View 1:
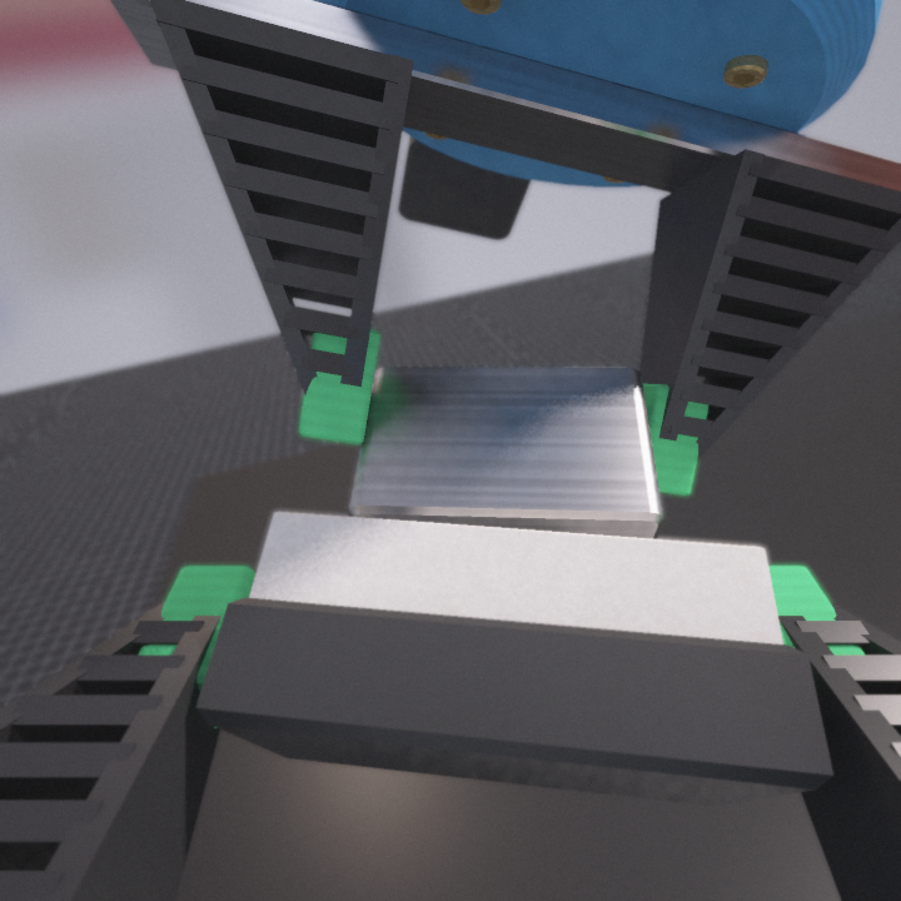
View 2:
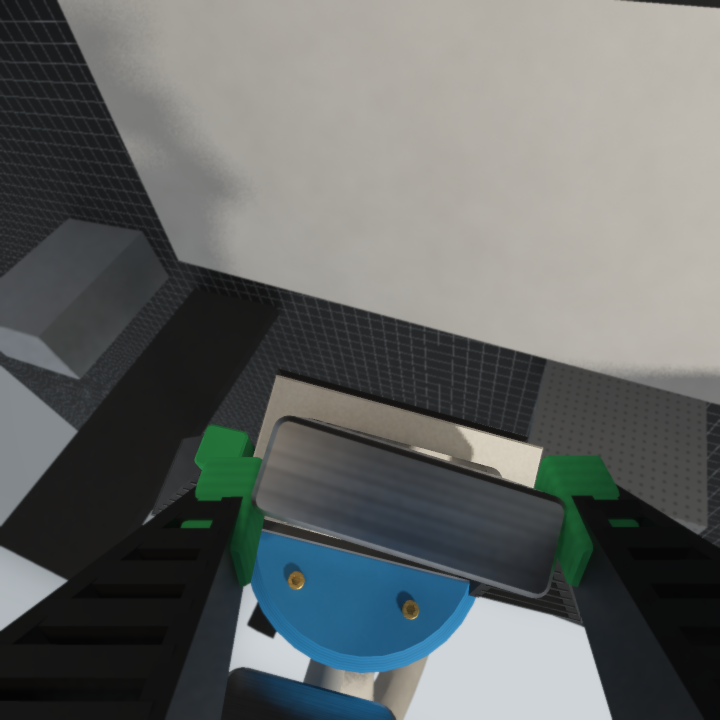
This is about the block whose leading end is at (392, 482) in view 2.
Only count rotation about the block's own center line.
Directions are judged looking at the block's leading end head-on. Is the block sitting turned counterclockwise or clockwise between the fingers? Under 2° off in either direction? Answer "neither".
counterclockwise
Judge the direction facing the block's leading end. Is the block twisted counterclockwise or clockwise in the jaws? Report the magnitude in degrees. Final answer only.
17° counterclockwise
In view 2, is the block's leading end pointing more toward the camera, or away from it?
away
